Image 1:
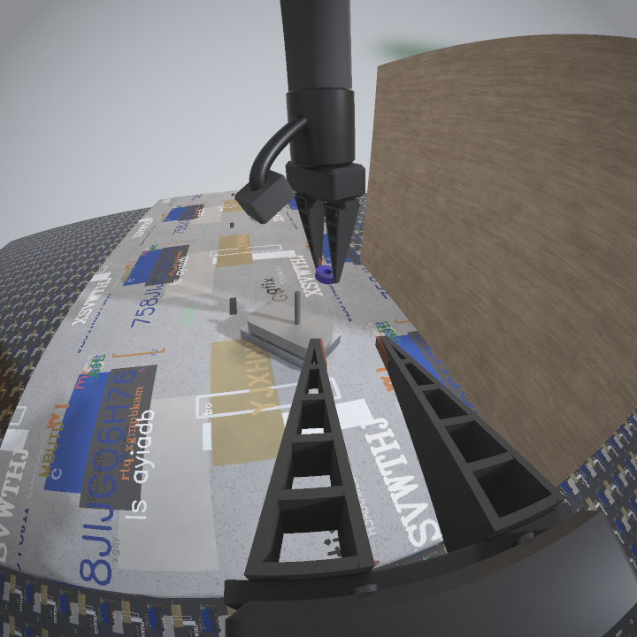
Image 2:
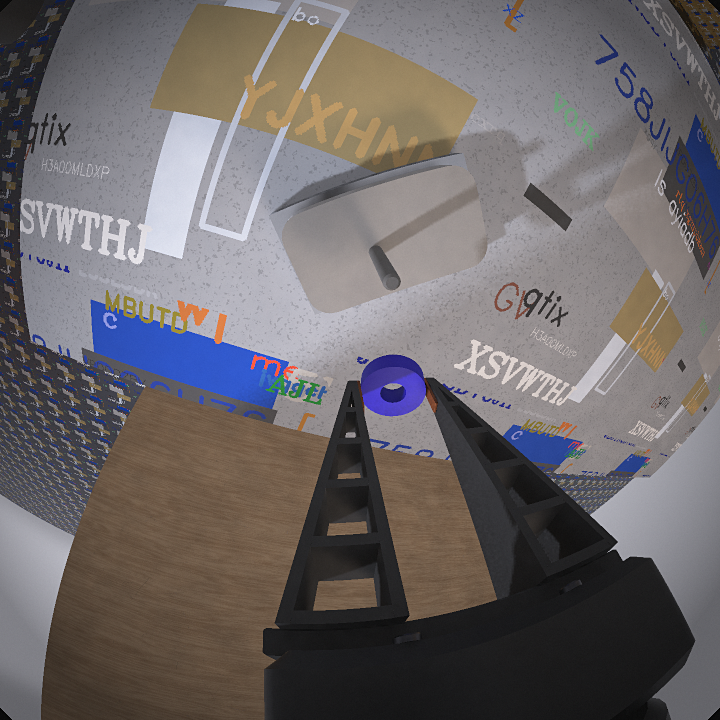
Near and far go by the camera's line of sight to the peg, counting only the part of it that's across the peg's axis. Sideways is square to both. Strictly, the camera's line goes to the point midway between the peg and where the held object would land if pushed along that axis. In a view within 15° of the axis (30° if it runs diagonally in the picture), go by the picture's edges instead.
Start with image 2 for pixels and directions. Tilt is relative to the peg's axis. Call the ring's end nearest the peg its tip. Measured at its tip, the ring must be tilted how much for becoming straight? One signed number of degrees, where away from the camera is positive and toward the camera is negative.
-3°
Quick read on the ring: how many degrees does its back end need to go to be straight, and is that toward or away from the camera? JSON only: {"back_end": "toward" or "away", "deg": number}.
{"back_end": "away", "deg": 3}
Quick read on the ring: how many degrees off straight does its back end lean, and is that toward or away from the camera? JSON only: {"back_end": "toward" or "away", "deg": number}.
{"back_end": "toward", "deg": 3}
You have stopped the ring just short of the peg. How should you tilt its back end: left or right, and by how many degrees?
Right, 8°
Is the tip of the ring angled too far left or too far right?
Too far right
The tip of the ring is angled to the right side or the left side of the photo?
It is angled to the right side.
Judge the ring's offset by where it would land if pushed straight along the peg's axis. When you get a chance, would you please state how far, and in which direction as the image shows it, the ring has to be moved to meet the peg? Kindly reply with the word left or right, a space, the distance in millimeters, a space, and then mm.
right 13 mm
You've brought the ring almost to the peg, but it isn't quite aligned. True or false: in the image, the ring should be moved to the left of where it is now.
False
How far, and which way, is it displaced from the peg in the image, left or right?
13 mm left
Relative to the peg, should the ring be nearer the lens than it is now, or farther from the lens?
Nearer
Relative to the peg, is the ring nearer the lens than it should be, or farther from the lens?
Farther
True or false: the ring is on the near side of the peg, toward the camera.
False
